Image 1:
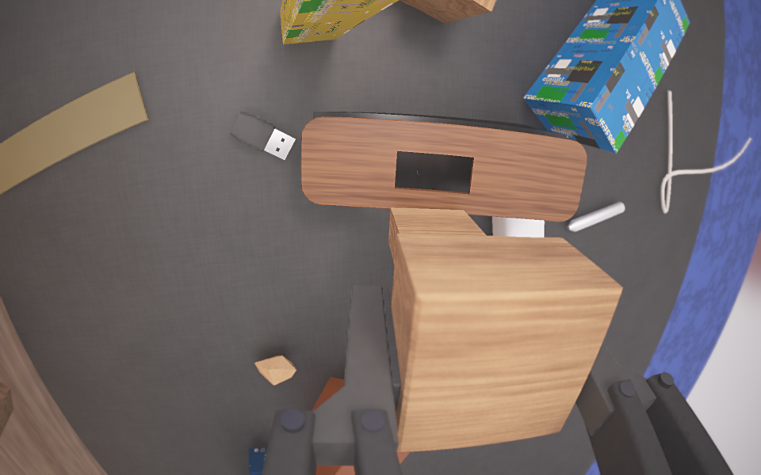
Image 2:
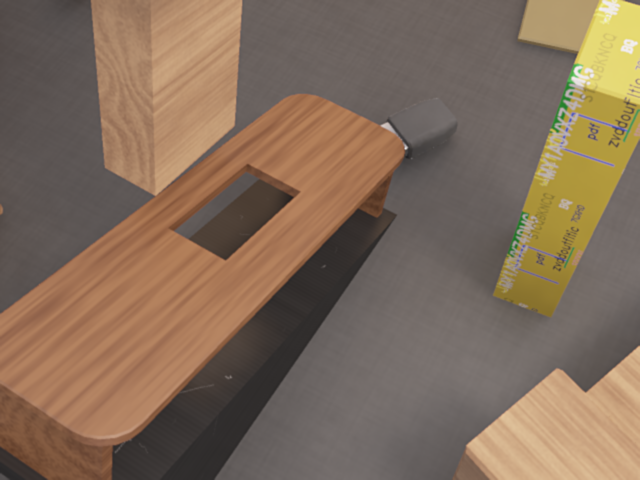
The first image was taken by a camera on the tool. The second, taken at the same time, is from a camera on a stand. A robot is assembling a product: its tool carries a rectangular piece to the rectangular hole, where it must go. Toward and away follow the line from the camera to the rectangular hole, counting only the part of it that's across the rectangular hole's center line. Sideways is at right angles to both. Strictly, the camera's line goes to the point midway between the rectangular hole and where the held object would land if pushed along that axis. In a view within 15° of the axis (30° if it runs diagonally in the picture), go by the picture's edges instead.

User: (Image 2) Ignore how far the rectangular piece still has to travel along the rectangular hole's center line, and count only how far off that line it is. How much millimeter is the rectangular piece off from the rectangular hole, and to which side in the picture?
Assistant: 18.0 mm to the left
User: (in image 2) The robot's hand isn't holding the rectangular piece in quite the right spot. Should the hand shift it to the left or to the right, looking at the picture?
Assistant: It should shift it to the right.
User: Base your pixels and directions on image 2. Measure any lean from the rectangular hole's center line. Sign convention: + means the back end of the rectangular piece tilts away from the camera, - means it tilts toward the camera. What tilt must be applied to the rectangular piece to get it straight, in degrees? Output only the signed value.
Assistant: +5
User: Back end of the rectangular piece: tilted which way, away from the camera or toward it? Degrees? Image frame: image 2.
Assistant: Toward the camera, 5°
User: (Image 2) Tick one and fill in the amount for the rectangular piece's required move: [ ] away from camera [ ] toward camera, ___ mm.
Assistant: Toward camera, 13.7 mm
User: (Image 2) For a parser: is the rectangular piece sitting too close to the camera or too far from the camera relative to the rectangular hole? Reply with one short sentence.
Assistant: It is too far from the camera.
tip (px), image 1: (426, 225)
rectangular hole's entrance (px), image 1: (434, 172)
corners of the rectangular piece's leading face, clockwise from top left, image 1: (390, 207), (463, 210), (459, 242), (388, 241)
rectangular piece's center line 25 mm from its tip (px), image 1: (438, 248)
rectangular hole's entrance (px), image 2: (237, 209)
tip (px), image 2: (171, 146)
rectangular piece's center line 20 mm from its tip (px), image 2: (171, 83)
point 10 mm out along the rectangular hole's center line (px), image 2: (242, 178)
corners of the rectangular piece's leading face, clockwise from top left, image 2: (104, 167), (186, 101), (234, 126), (155, 195)
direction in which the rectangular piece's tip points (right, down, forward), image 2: [-0.12, 0.66, 0.74]
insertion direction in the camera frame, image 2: [-0.17, 0.73, 0.66]
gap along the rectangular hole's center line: 6.6 mm
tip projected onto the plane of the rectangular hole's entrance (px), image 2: (170, 166)
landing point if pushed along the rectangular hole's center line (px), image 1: (425, 220)
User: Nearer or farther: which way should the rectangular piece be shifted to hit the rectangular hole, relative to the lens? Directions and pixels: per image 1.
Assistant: Nearer
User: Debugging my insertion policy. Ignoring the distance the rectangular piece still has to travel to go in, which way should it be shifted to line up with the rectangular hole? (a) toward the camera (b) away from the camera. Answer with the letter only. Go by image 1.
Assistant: a
